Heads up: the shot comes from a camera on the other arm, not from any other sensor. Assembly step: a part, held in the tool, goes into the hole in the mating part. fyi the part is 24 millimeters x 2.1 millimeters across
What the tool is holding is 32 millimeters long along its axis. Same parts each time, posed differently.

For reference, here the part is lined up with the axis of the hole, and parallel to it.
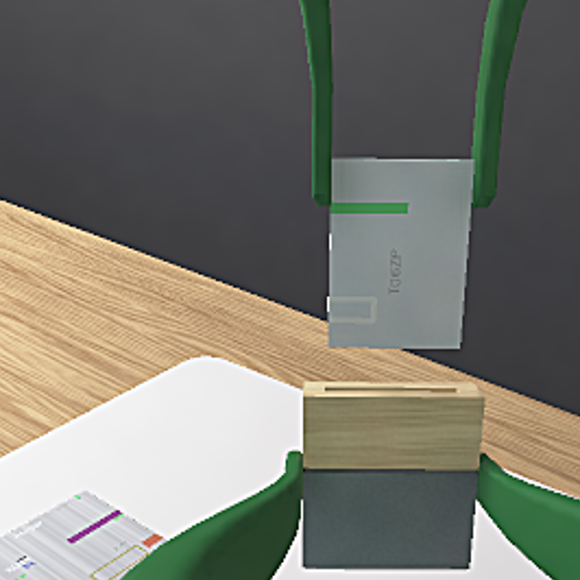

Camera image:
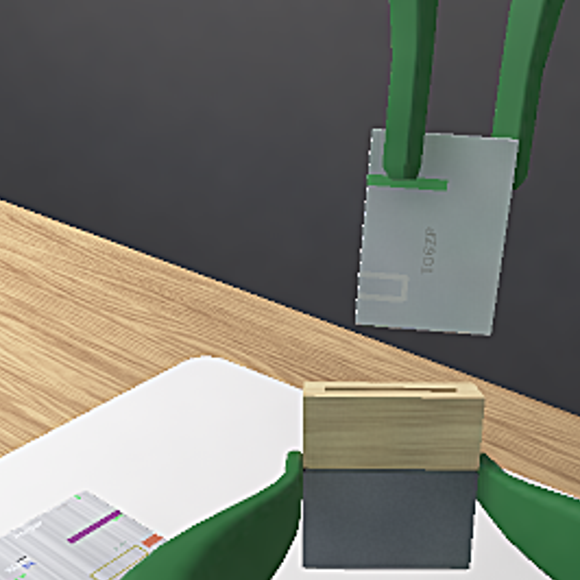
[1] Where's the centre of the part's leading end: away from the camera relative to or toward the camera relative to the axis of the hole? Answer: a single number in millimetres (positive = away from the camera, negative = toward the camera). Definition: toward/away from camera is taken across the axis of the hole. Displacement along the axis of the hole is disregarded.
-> -2
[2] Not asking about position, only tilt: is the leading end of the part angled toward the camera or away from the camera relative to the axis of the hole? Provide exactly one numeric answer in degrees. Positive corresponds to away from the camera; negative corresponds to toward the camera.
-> -2
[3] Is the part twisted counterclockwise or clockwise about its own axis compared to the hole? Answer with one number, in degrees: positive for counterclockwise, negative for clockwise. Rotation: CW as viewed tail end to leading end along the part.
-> -3
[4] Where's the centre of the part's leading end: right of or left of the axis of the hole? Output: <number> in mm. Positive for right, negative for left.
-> +5
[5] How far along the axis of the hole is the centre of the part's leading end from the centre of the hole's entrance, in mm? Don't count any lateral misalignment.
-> 12 mm

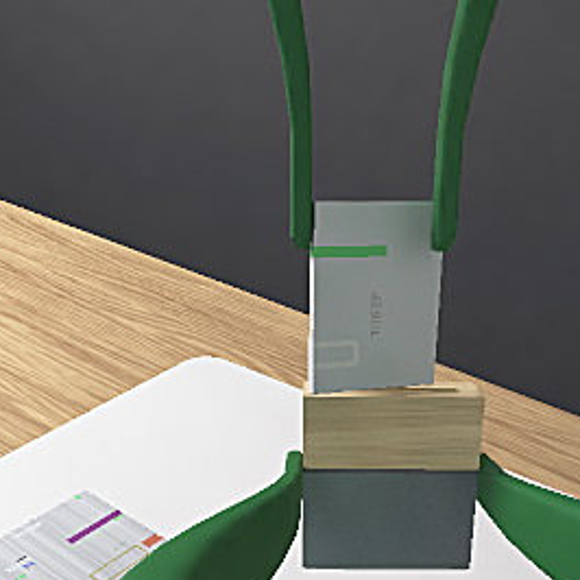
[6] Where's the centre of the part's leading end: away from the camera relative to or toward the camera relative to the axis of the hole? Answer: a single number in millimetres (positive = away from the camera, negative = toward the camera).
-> -4
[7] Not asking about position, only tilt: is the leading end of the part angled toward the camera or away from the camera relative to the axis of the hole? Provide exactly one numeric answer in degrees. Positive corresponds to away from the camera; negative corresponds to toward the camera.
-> 0
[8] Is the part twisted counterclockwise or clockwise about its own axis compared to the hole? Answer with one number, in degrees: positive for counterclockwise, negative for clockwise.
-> +20
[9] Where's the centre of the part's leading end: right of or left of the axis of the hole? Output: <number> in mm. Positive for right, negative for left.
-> -3
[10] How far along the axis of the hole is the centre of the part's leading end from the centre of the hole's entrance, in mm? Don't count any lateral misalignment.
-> 1 mm

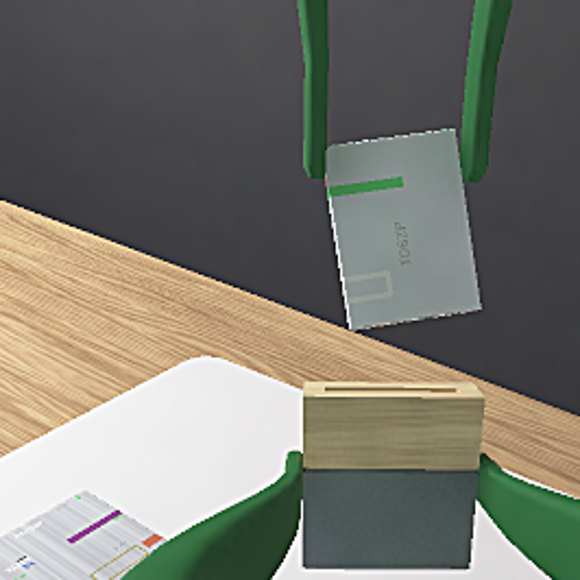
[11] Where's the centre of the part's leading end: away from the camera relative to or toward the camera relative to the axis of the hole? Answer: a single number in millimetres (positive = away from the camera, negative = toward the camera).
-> +1
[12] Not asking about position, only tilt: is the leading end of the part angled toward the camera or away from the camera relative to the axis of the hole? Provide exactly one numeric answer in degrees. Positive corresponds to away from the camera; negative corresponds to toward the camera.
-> -14
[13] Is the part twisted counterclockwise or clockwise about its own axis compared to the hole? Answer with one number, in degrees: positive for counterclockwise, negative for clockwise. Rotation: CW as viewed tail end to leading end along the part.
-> +7
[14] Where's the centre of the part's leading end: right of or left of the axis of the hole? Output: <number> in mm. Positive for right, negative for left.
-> +4
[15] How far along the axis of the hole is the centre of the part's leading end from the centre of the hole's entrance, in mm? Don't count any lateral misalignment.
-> 13 mm

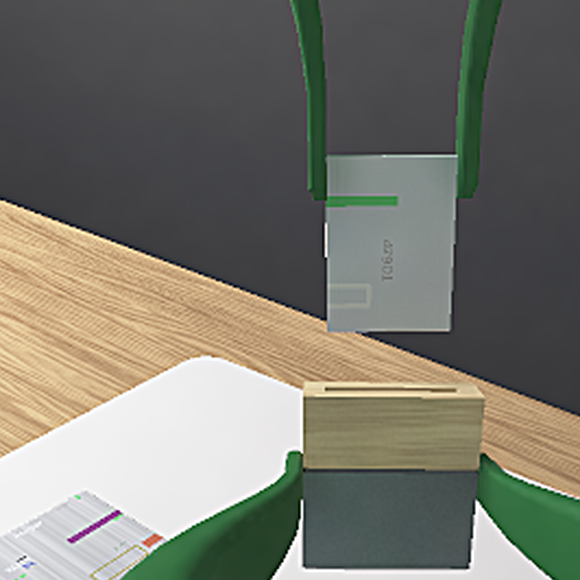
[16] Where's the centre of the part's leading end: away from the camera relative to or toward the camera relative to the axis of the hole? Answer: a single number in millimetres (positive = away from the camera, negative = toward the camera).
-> +12
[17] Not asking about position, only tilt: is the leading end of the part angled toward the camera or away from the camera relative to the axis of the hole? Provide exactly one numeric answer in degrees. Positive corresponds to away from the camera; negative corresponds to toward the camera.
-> -1
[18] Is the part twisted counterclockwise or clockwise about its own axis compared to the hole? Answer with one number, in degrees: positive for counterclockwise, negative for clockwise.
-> 0
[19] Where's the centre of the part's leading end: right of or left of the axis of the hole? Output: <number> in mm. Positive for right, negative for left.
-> -1
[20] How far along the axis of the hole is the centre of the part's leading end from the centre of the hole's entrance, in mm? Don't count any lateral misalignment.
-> 9 mm

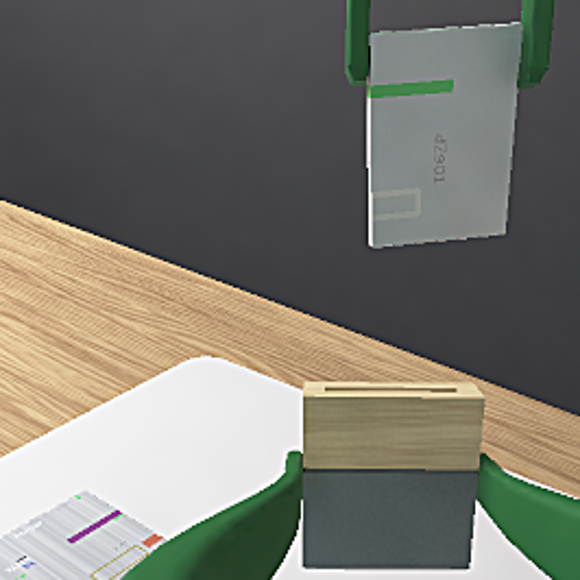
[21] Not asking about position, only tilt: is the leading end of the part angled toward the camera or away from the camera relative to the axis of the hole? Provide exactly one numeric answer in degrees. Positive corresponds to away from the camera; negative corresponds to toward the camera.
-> +13
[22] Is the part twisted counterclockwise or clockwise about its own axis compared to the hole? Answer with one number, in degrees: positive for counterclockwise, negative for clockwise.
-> +10
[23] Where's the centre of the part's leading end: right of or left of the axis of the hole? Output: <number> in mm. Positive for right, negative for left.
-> +7
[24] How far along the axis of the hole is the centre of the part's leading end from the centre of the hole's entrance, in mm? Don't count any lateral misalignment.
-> 27 mm
